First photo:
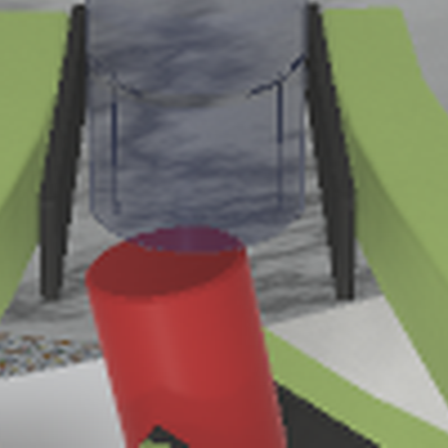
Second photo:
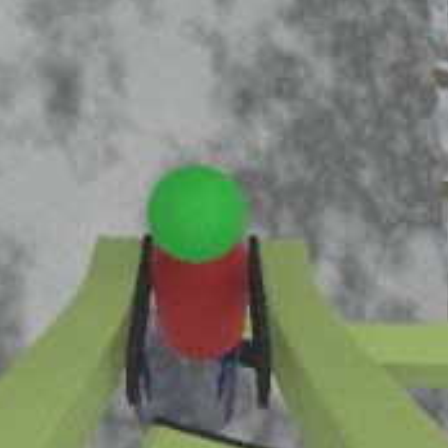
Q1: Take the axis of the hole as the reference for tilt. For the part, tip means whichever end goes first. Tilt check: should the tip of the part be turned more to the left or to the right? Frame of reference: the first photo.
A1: right

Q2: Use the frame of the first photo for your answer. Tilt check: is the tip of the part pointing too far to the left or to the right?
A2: left

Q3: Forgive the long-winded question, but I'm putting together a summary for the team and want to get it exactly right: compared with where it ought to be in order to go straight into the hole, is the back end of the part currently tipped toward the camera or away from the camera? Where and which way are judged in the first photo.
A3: Toward

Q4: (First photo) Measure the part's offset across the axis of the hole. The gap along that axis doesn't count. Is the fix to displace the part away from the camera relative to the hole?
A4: Yes

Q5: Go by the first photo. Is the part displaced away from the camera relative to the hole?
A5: No

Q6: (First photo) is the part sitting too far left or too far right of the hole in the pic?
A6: too far left
